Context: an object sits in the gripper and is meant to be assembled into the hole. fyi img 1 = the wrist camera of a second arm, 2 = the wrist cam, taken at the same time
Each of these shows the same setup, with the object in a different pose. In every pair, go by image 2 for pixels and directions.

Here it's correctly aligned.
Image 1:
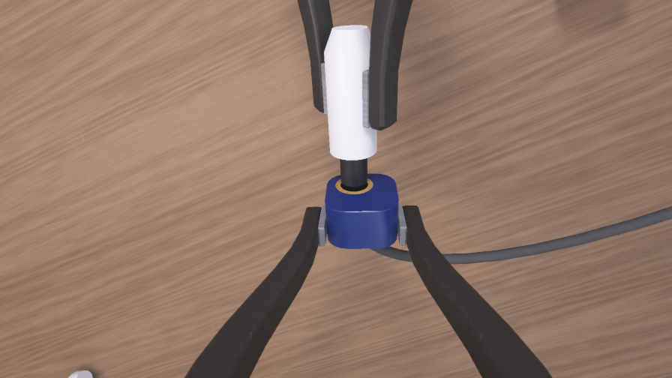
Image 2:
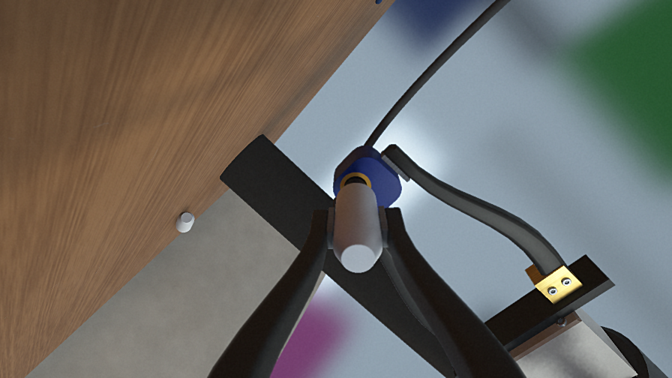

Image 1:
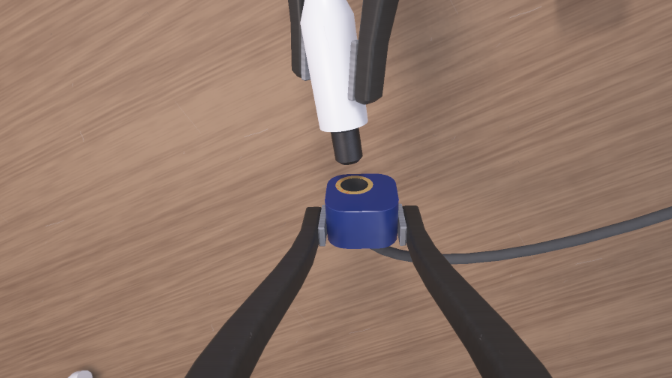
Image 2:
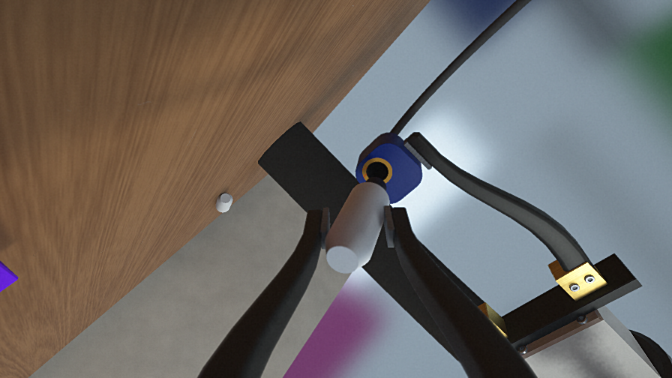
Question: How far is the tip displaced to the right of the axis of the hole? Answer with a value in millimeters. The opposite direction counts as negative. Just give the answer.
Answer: 0.3
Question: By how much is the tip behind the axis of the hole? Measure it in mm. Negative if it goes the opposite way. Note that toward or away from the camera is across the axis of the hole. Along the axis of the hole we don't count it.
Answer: 2.0
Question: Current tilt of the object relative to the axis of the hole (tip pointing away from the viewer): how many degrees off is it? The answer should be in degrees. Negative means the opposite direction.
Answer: -2
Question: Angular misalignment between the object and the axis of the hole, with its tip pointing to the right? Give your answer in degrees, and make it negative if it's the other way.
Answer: 8
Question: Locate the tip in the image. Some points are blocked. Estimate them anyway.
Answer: (376, 185)

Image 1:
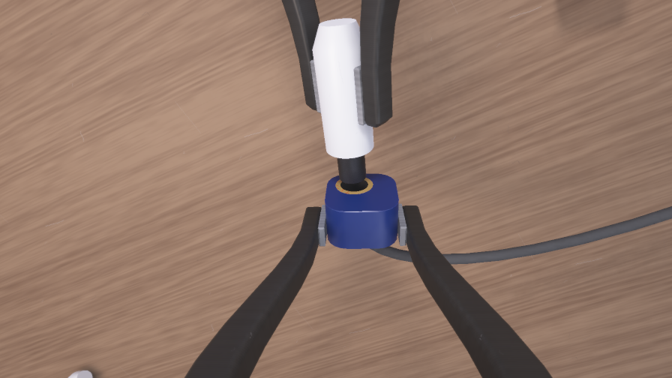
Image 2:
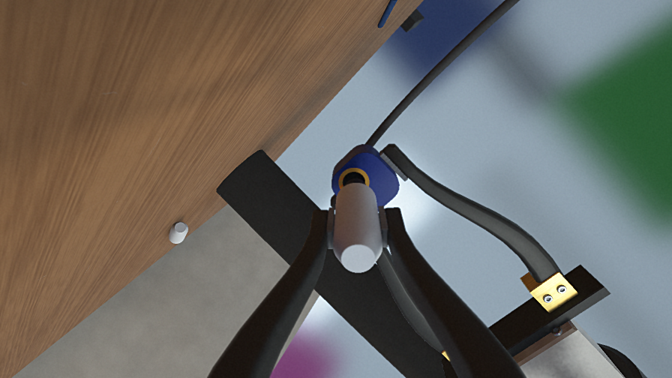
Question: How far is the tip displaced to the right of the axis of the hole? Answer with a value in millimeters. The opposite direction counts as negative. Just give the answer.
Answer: 0.7
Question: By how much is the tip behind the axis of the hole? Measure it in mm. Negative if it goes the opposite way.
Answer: 1.3
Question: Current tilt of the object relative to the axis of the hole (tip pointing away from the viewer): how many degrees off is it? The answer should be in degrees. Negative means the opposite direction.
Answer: -5
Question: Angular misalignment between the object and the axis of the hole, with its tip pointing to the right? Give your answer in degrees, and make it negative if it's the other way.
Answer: 0
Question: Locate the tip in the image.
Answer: (355, 187)
